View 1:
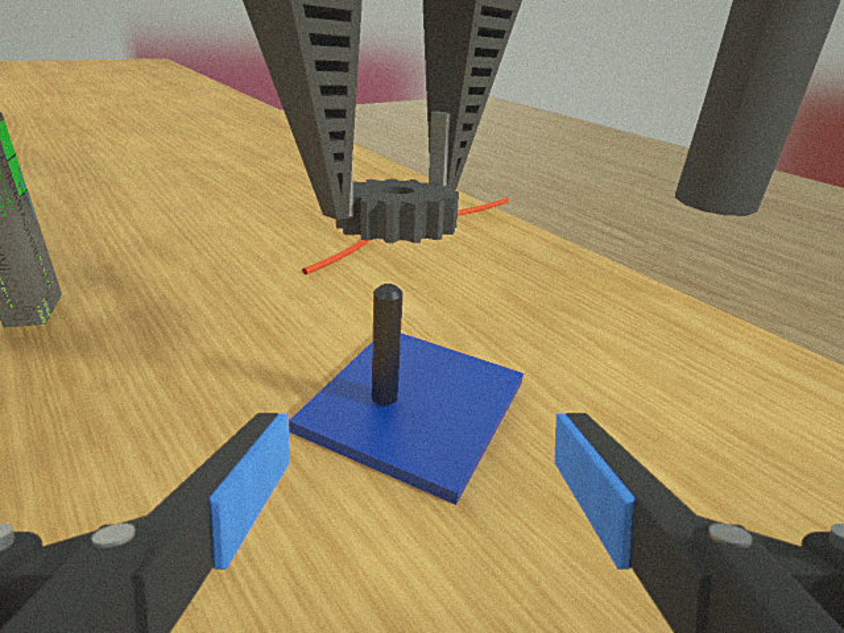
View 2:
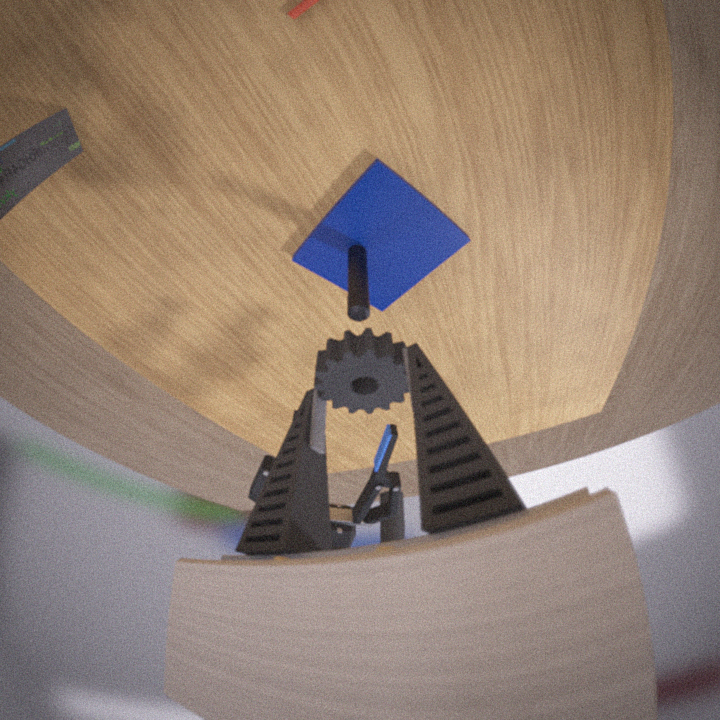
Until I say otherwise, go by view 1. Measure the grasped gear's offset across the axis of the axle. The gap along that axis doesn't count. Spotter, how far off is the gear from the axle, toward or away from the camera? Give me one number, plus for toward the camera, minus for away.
+2 mm
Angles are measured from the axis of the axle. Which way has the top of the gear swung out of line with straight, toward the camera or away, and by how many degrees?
Away from the camera, 7°
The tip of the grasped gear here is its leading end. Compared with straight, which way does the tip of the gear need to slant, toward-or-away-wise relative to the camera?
Away from the camera
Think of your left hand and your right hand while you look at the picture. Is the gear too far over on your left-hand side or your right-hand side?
It's too far over on the right-hand side.
